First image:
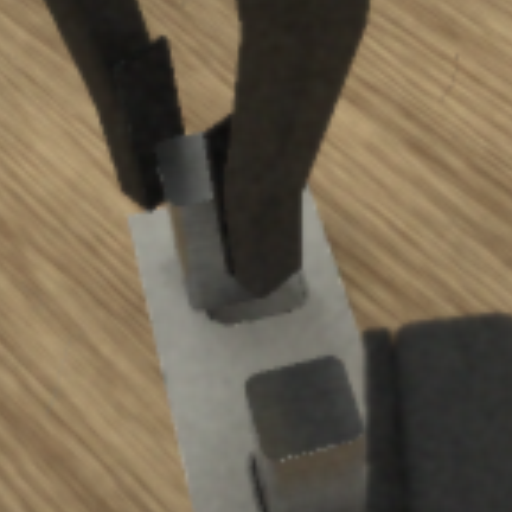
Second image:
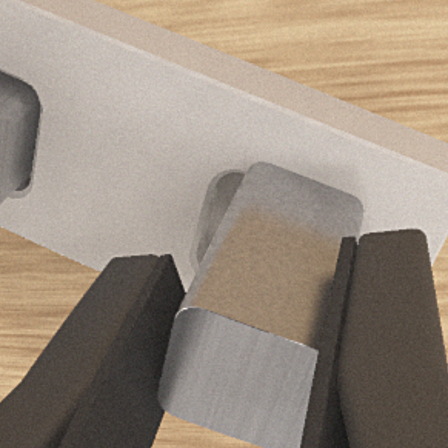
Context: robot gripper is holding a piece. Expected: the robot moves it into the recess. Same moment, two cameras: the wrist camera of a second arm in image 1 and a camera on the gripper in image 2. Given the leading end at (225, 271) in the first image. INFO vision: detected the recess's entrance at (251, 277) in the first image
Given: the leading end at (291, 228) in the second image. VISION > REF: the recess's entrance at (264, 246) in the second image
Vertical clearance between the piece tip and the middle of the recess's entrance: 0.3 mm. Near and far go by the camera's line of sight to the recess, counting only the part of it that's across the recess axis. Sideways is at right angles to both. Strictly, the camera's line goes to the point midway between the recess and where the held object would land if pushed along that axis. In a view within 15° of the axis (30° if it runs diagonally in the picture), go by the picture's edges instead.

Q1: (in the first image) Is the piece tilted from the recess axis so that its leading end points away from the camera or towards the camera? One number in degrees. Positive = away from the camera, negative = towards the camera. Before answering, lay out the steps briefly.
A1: Leading end at (225, 271)
20 mm back along its center line: (212, 200)
If it were straight, that would be at (213, 201)
The difference has a component of 1.5 px away from the camera
At about 4.45 px/mm, that's 1.5 / 4.45 = 0.3 mm
Its rear end leans asin(0.3 / 20) = 1° that way, so its leading end points towards the camera
Answer: -1
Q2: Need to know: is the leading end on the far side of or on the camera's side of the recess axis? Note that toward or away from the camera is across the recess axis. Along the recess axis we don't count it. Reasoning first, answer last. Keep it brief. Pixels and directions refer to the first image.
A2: The first image: leading end at (225, 271), recess at (251, 277)
The second image: leading end at (291, 228), recess at (264, 246)
Let g be the gap along the axis, d the offset away from the first image's camera, and s the offset to the right in the first image
s ≈ -4.6 mm
In the first image it looks 1.7 mm out along the axis: 0.6 g + 0.8 d + 0.01 s = 1.7
In the second image it looks 2.3 mm across the axis (right is positive): 1.0 d - 0.06 s = 2.3
Solving: g = 0.2 mm, d = 2.0 mm
Answer: Far side
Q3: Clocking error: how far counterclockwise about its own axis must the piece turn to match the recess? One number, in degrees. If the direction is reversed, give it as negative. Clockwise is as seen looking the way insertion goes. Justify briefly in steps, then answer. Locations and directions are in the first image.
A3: Across its leading end, its midline runs from (182, 281) to (266, 261)
Matched to the recess, that would run from (182, 281) to (266, 261)
So it's rolled about 0°
Answer: 0
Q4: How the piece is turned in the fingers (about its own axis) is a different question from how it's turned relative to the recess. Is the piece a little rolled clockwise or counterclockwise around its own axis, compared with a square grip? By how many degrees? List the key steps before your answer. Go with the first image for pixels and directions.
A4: Across its leading end, its midline runs from (182, 281) to (266, 261)
Square in the fingers, that would run from (193, 296) to (255, 247)
So it's rolled about 31° clockwise
Answer: Clockwise, 31 degrees
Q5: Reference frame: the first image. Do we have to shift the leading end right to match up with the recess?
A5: Yes
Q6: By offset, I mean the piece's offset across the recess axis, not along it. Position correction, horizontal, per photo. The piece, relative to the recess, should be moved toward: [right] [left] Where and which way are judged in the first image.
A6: Right
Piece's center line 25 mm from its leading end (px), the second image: (249, 358)
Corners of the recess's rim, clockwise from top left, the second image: (220, 167), (348, 217), (307, 316), (190, 271)
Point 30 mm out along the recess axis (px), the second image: (201, 410)
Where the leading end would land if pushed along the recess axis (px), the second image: (292, 227)
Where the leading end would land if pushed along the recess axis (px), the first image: (225, 272)
